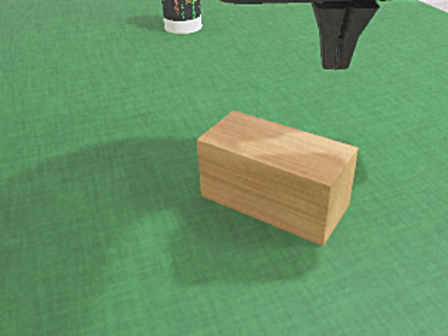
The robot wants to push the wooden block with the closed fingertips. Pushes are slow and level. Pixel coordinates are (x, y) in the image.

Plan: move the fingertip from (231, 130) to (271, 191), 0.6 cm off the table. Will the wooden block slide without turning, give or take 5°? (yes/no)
no
